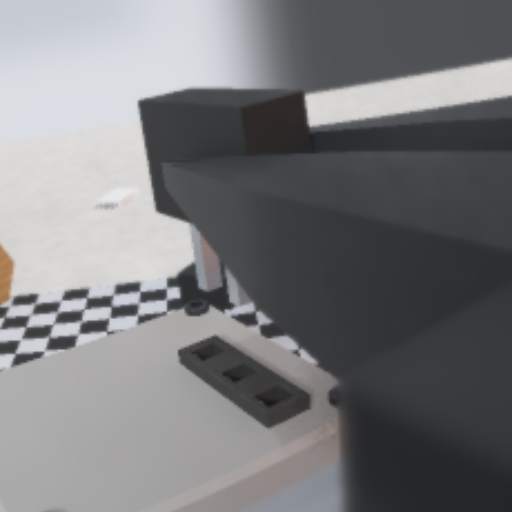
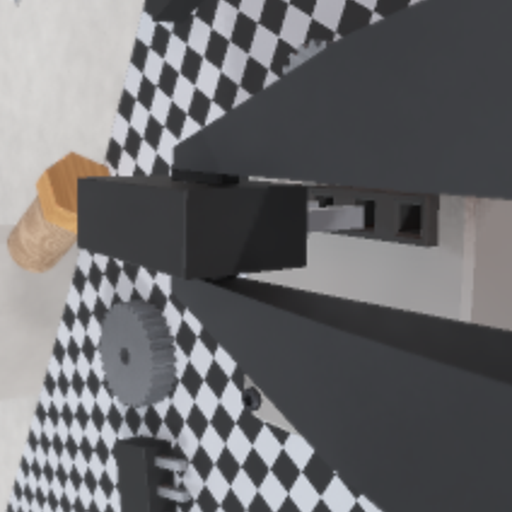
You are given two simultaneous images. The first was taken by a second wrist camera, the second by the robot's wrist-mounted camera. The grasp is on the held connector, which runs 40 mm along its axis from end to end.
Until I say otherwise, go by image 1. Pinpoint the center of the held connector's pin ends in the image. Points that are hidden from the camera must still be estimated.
x=242, y=301
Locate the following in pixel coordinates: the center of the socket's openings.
x=239, y=369
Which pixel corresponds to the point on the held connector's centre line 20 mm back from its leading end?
x=229, y=202
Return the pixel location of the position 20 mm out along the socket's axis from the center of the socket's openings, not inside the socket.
x=228, y=280
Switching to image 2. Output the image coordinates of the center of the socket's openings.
x=362, y=214
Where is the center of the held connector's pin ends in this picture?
x=312, y=211
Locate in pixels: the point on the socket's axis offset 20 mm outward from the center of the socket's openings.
x=289, y=222
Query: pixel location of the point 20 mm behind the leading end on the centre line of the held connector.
x=226, y=216
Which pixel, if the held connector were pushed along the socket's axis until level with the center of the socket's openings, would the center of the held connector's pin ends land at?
x=366, y=205
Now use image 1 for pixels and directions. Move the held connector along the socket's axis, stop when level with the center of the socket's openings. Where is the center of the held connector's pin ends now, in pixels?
x=249, y=368
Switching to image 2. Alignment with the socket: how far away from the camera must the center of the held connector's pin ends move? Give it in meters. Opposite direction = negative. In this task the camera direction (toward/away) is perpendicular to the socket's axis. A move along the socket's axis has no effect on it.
0.0013
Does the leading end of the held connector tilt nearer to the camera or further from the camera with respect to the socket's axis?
Nearer
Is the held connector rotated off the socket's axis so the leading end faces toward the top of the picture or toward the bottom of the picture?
Down
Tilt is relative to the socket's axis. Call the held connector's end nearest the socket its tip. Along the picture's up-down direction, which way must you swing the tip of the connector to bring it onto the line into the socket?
Upward
